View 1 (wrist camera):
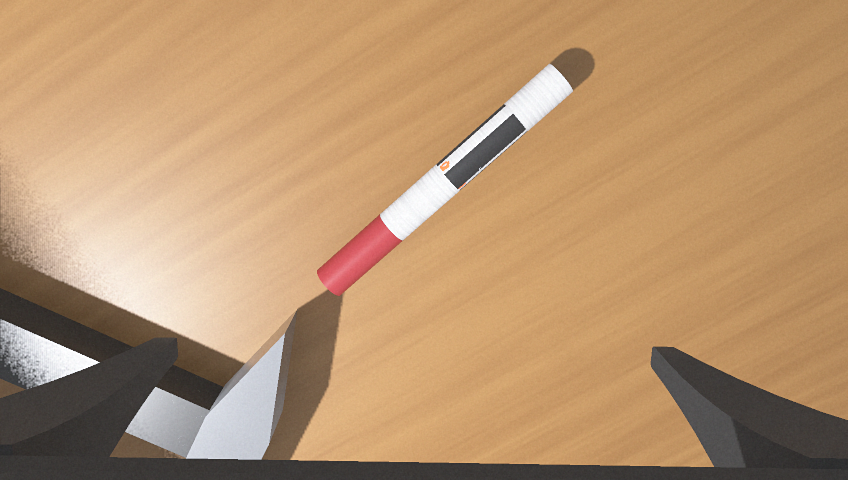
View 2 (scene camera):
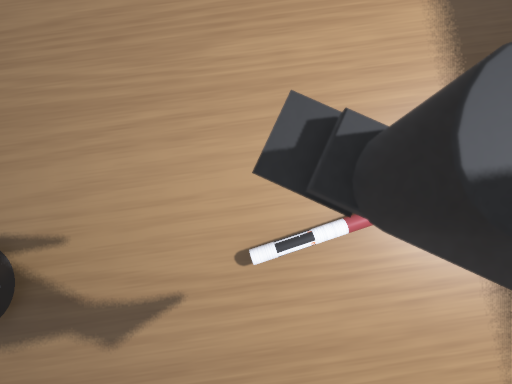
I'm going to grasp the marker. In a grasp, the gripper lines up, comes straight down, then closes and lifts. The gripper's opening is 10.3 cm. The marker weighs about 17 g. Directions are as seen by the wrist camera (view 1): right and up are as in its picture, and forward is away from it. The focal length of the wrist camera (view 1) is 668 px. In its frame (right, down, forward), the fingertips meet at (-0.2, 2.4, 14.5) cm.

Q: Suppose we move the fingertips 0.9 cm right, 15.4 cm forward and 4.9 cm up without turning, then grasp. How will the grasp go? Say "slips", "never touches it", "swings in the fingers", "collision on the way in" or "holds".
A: slips

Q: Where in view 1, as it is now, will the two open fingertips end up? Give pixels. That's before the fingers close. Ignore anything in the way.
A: (325, 183) and (555, 187)

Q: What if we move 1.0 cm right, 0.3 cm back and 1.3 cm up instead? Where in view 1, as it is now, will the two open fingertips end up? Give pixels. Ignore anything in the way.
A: (220, 289) and (702, 298)

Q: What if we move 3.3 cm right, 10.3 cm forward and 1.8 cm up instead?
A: (369, 252) and (646, 258)

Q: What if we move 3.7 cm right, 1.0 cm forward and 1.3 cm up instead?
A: (352, 284) and (795, 292)

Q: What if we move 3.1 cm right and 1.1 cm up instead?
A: (320, 295) and (792, 303)

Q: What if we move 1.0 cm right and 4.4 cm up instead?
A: (225, 145) and (698, 155)

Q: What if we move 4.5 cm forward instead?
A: (235, 321) and (598, 328)
